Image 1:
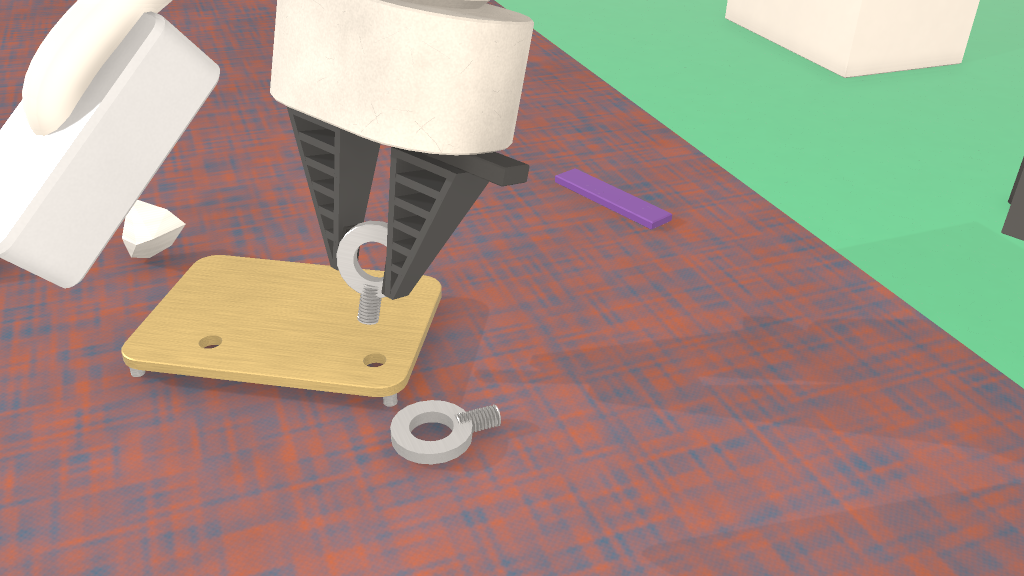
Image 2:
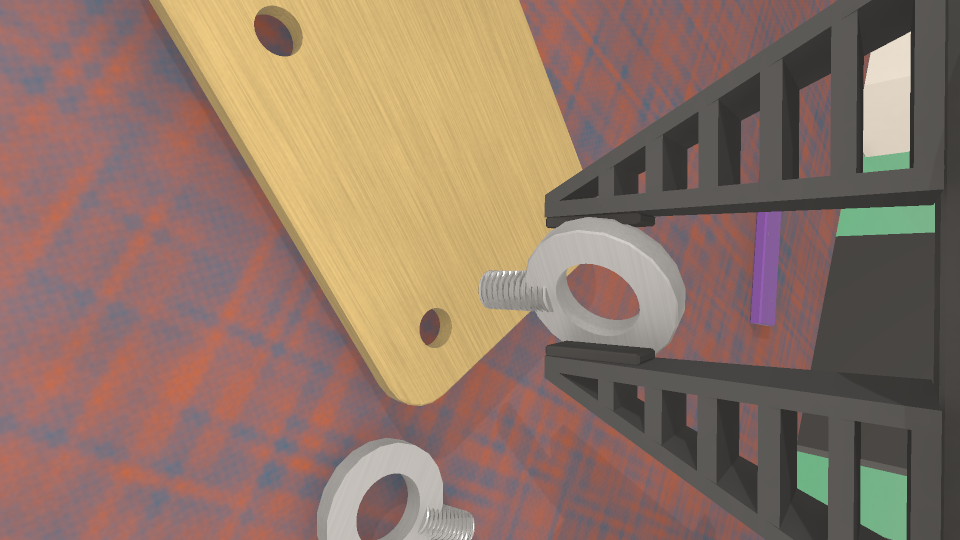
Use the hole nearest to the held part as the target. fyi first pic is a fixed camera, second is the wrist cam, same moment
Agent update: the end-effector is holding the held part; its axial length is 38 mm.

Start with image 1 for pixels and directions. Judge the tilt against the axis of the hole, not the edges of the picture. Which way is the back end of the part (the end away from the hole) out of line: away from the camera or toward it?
Away from the camera
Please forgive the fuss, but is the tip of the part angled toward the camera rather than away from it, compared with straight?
Yes
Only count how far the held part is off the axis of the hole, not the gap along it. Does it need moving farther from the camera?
No.
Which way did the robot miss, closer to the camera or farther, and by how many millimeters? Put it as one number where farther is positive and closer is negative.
+10 mm
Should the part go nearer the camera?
Yes
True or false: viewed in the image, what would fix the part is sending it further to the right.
True
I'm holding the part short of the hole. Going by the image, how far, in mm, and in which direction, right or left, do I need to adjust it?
1 mm, right
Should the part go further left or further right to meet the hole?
right
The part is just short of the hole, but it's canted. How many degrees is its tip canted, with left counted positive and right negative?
+10.3°
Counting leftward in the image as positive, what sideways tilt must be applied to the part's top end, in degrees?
10.3°
